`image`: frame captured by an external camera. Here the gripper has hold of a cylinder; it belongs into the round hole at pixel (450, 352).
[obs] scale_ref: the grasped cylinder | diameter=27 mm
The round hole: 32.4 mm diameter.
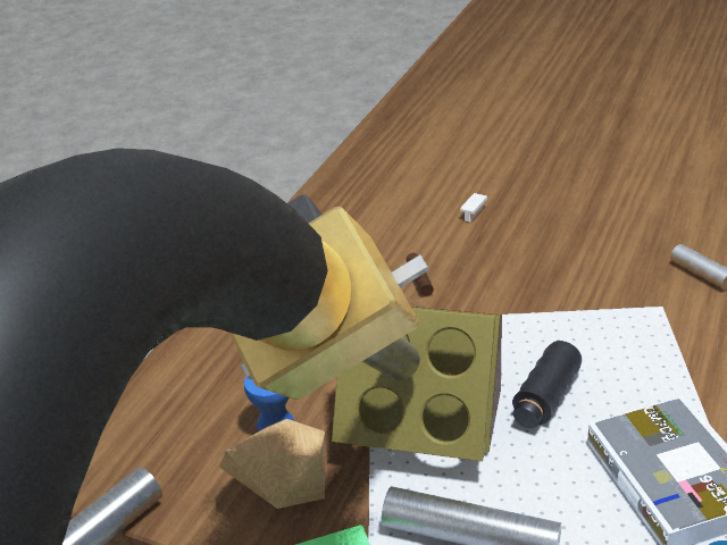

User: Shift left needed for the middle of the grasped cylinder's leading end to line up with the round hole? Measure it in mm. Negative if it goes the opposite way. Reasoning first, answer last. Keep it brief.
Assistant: Leading end at (400, 360), round hole at (450, 352)
Gap along the axis ≈ 18.5 mm
Pushed straight in, it lands at (405, 358)
Its miss has a component of 44.7 px left
Scale that way ≈ 1.42 px/mm
Offset = 44.7 / 1.42 = 31.5 mm
Answer: -31.5
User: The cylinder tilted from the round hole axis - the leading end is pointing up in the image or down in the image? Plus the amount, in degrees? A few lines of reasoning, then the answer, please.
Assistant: Leading end at (400, 360)
30 mm back along its center line: (389, 353)
If it were straight, that would be at (391, 363)
The difference has a component of 10.4 px up in the image
At about 1.54 px/mm, that's 10.4 / 1.54 = 6.8 mm
Its back end leans asin(6.8 / 30) = 13° that way, so its leading end points down in the image
Answer: down, 13°
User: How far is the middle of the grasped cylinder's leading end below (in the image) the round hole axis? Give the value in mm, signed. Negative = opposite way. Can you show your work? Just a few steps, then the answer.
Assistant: Leading end at (400, 360), round hole at (450, 352)
Gap along the axis ≈ 18.5 mm
Pushed straight in, it lands at (405, 358)
Its miss has a component of 6.4 px down in the image
Scale that way ≈ 1.44 px/mm
Offset = 6.4 / 1.44 = 4.4 mm
Answer: 4.4
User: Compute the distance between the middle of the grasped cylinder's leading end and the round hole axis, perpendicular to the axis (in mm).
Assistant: 31.7 mm
